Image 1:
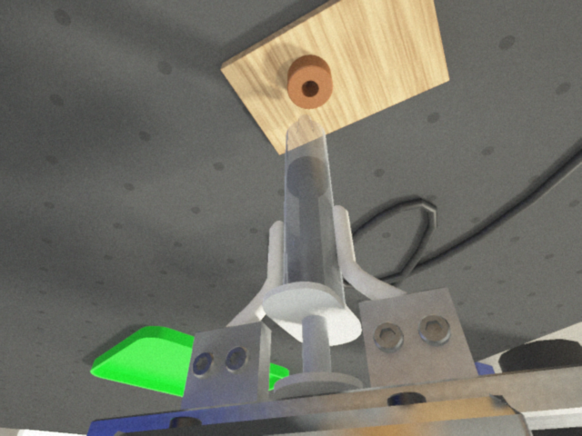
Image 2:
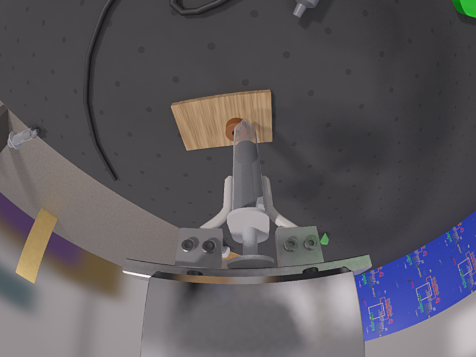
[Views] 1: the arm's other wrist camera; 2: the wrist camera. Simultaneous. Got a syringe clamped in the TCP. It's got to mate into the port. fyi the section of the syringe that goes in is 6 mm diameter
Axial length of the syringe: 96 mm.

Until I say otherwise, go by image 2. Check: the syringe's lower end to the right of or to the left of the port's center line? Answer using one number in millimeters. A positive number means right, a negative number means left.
+6.0
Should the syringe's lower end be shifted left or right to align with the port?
left
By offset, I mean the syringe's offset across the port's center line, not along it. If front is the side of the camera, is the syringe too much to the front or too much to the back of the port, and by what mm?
Too much to the front, 10.1 mm.
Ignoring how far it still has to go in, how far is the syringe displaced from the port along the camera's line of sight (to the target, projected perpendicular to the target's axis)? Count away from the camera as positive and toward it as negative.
-10.1 mm
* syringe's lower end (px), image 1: (304, 119)
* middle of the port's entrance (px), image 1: (310, 88)
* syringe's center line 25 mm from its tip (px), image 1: (306, 161)
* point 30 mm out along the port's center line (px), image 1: (313, 137)
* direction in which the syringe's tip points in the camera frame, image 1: [0.00, -0.74, 0.68]
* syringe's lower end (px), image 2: (244, 122)
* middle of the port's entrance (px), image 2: (236, 133)
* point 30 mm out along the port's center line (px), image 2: (236, 160)
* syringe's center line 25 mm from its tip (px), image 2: (245, 143)
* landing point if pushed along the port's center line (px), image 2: (244, 121)
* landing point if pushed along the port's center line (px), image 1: (304, 118)
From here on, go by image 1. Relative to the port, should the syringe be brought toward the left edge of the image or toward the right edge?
It should be brought toward the right edge.
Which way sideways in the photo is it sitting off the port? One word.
left
